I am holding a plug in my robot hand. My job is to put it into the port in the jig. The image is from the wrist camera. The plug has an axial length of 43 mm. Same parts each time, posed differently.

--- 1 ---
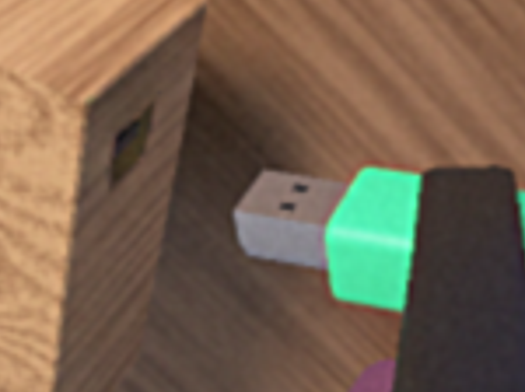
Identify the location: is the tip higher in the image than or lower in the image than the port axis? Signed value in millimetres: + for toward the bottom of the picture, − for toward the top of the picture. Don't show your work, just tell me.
1.7
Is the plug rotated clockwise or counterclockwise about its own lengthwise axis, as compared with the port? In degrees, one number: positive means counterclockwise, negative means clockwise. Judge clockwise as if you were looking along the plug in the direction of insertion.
3
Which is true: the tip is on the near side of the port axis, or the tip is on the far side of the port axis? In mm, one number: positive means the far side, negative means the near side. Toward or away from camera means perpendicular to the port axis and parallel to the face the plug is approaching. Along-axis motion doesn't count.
-0.7
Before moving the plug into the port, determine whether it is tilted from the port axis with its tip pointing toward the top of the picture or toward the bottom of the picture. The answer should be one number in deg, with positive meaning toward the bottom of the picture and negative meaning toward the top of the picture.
13

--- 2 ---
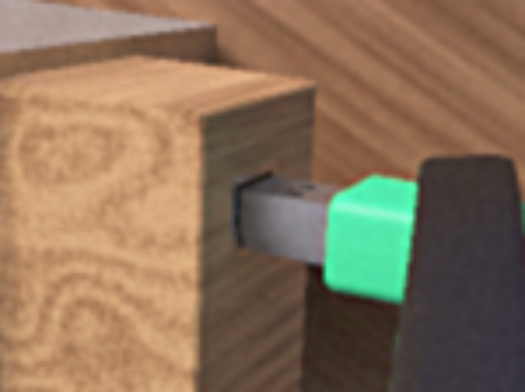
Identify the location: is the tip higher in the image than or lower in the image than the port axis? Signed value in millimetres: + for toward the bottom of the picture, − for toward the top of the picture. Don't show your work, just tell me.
0.2
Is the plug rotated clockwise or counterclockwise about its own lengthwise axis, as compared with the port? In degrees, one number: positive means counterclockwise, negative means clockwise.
0
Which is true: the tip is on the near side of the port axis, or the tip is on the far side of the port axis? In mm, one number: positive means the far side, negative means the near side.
0.2
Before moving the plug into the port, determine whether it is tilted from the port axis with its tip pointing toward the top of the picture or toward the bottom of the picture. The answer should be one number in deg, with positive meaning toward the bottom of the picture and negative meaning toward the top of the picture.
0

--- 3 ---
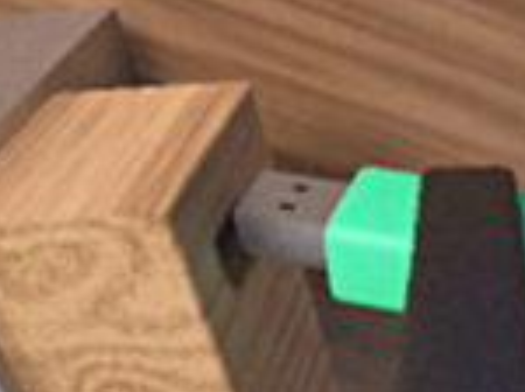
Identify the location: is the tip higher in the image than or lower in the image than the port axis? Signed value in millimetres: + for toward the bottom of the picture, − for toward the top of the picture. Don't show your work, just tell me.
-3.6
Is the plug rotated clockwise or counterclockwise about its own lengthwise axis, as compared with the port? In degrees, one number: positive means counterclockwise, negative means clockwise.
1
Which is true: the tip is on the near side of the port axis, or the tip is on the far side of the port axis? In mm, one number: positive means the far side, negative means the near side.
0.1
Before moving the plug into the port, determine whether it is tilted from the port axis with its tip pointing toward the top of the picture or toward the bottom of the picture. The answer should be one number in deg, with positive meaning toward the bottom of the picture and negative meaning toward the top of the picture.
-11

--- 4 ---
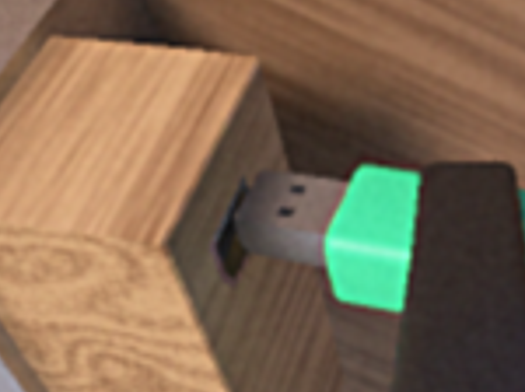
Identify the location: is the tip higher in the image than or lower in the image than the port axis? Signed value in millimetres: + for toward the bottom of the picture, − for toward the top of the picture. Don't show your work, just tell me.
-2.9
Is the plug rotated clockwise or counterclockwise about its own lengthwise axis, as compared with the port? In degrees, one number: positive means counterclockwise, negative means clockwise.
-2
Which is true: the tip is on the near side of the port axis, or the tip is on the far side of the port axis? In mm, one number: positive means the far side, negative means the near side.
2.7
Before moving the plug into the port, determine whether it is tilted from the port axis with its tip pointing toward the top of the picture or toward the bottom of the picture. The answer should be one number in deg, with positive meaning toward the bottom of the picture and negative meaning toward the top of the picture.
-2

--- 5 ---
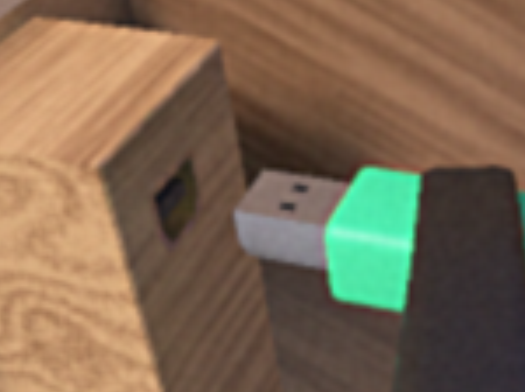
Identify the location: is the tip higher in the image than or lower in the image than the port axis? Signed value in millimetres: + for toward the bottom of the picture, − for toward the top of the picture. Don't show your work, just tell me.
0.0
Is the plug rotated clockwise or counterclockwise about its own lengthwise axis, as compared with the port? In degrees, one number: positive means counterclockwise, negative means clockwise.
0
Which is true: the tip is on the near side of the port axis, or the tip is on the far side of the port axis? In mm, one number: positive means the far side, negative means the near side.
0.0
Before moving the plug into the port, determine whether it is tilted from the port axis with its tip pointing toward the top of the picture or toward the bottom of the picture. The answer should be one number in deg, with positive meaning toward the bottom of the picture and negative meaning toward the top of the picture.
0
